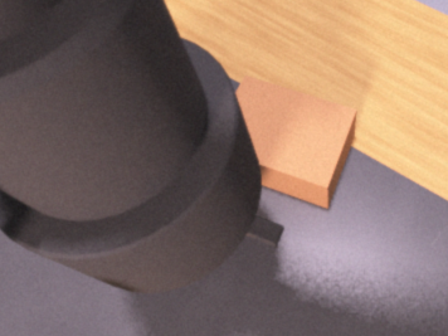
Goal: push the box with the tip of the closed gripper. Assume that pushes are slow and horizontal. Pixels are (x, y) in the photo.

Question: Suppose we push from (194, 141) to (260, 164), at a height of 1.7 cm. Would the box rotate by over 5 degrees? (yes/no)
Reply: yes
